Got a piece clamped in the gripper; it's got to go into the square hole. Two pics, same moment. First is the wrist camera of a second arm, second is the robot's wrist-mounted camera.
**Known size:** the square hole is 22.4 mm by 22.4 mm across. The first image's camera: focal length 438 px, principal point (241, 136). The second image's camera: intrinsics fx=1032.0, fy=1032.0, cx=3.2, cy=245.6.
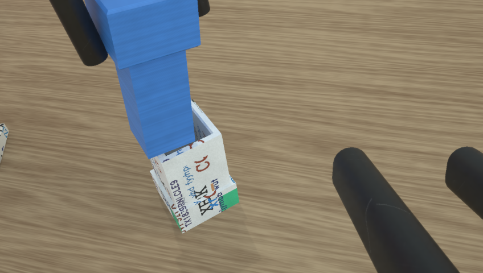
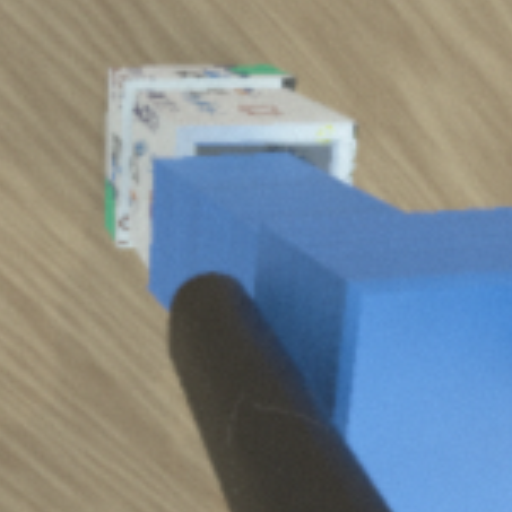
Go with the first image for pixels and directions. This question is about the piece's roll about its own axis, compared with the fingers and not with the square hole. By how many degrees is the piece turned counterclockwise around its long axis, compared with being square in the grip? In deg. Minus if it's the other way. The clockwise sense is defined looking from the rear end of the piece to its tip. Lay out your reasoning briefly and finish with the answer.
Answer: Across its tip, its midline runs from (139, 143) to (184, 126)
Square in the fingers, that would run from (139, 143) to (184, 126)
So it's rolled about 0°
Answer: 0
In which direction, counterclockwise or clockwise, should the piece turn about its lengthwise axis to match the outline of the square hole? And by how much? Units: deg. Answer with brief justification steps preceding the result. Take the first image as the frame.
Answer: Across its tip, its midline runs from (139, 143) to (184, 126)
Matched to the square hole, that would run from (139, 143) to (184, 126)
So it's rolled about 0°
Answer: 0 degrees
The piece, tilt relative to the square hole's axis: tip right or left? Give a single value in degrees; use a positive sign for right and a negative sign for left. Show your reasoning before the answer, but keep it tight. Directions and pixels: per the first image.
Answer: Tip at (162, 135)
50 mm back along its center line: (144, 35)
If it were straight, that would be at (131, 39)
The difference has a component of 14.4 px right
At about 2.77 px/mm, that's 14.4 / 2.77 = 5.2 mm
Its rear end leans asin(5.2 / 50) = 6° that way, so its tip points left
Answer: -6
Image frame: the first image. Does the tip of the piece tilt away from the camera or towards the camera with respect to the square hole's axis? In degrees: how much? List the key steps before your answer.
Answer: Tip at (162, 135)
50 mm back along its center line: (144, 35)
If it were straight, that would be at (131, 39)
The difference has a component of 1.7 px away from the camera
At about 1.44 px/mm, that's 1.7 / 1.44 = 1.2 mm
Its rear end leans asin(1.2 / 50) = 1° that way, so its tip points towards the camera
Answer: 1 degree towards
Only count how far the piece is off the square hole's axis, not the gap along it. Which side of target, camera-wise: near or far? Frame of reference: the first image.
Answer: Near.
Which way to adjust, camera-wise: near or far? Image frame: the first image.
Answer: Far.
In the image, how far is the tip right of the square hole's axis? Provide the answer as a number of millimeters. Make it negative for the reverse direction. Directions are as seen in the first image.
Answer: -7.4
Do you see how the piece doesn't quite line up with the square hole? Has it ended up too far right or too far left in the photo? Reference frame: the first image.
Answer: It's ended up too far left.
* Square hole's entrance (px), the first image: (178, 129)
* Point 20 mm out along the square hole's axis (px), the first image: (168, 95)
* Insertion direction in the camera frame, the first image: [0.10, 0.69, 0.72]
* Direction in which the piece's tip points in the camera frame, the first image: [0.01, 0.73, 0.68]
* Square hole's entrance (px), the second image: (261, 213)
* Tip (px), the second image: (215, 221)
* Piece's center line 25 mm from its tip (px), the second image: (283, 272)
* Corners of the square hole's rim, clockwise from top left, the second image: (196, 147), (335, 144), (322, 277), (189, 281)
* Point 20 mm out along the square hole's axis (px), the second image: (304, 252)
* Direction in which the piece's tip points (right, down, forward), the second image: [-0.18, -0.30, 0.94]
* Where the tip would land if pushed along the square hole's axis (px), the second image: (213, 219)
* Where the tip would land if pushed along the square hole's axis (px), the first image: (163, 137)
